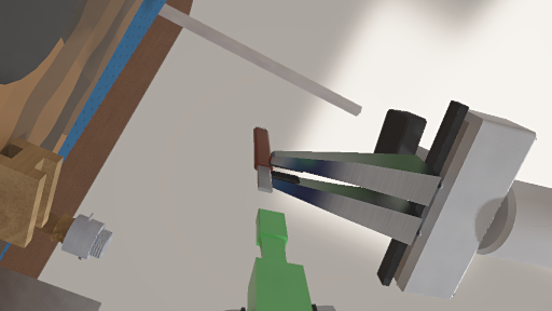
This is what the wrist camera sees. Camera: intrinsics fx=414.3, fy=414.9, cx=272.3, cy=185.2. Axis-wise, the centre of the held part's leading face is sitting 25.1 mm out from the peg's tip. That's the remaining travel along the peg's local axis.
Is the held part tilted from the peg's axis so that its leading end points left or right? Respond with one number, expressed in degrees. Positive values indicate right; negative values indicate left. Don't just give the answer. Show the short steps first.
Leading end at (270,216)
50 mm back along its center line: (275,281)
If it were straight, that would be at (275,281)
The difference has a component of 0.0 px right
At about 2.71 px/mm, that's 0.0 / 2.71 = 0.0 mm
Its rear end leans asin(0.0 / 50) = 0° that way
So: 0
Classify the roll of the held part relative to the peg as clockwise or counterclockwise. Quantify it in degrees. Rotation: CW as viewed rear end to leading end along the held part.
counterclockwise, 1 degree
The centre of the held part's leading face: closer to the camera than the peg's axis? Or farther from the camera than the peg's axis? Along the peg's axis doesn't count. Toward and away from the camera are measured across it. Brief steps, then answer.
Leading end at (270,216), peg at (265,190)
Gap along the axis ≈ 25.1 mm
Pushed straight on, it lands at (268,194)
Its miss has a component of 4.7 px farther from the camera
Scale that way ≈ 1.71 px/mm
Offset = 4.7 / 1.71 = 2.7 mm
So: farther
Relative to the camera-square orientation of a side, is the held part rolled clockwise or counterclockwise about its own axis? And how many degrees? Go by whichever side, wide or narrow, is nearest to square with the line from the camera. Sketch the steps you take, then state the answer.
Across its leading end, its midline runs from (257,214) to (282,219)
Square to the camera, that would run from (256,217) to (283,215)
So it's rolled about 18° clockwise
So: clockwise, 18 degrees
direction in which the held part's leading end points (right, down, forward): [-0.05, -0.40, 0.91]
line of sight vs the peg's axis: 25 degrees
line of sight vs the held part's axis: 28 degrees
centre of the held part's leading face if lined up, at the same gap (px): (266,211)
